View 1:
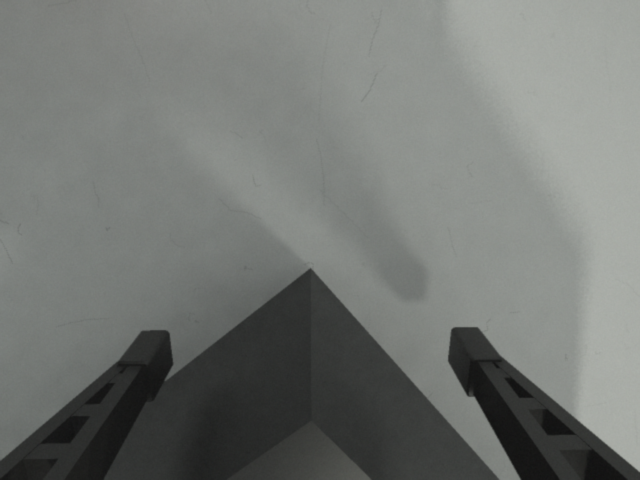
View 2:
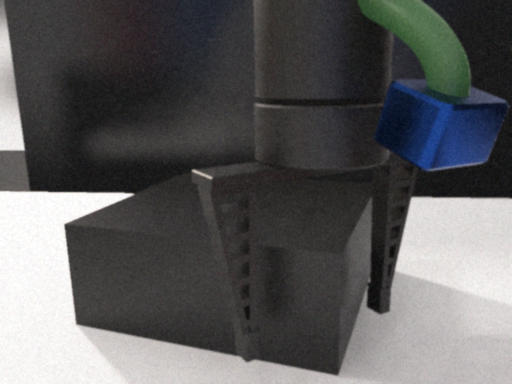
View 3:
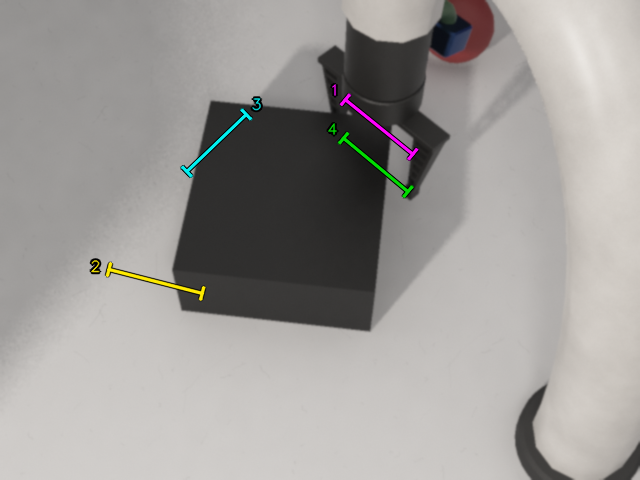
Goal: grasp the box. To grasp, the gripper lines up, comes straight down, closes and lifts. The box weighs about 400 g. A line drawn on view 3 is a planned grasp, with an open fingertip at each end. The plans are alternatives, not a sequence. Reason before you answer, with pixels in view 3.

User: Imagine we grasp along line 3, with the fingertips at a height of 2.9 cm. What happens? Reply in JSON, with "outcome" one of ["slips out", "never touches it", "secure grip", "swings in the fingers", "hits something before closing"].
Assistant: Open fingertips: [186, 171] and [246, 114]
Way in: clear.
The fingers overlap it by 3.7 cm from their tips.
They meet a corner or a slope.
That's too steep for friction to hold.
Answer: {"outcome": "slips out"}

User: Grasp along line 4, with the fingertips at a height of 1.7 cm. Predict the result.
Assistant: Open fingertips: [343, 138] and [407, 191]
Way in: clear.
The fingers overlap it by 4.8 cm from their tips.
They meet a corner or a slope.
That's too steep for friction to hold.
Answer: It slips out as the fingers close.
